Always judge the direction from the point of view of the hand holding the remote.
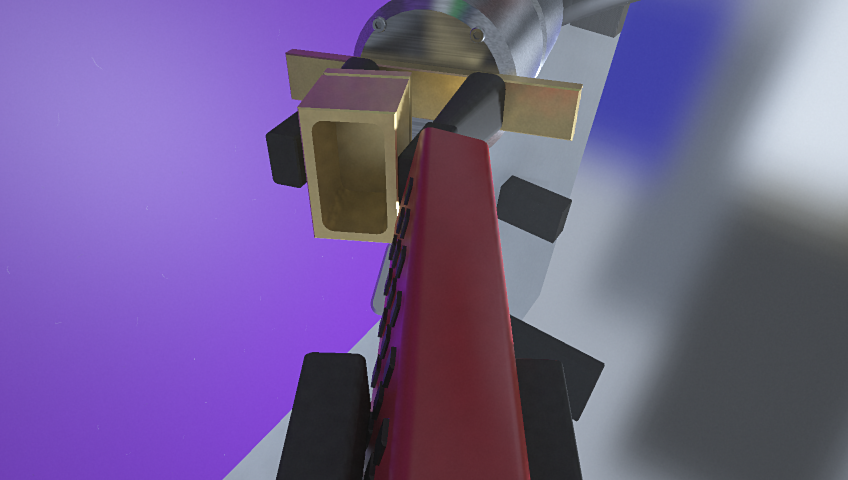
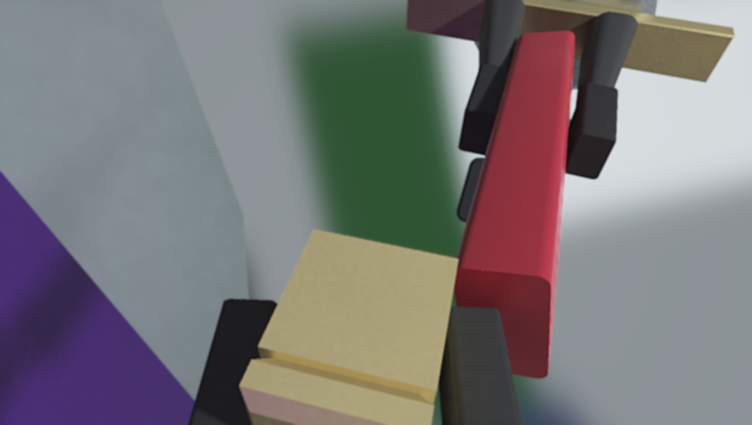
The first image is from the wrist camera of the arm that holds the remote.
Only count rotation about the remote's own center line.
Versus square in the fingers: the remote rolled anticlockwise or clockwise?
clockwise
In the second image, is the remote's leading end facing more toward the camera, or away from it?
toward
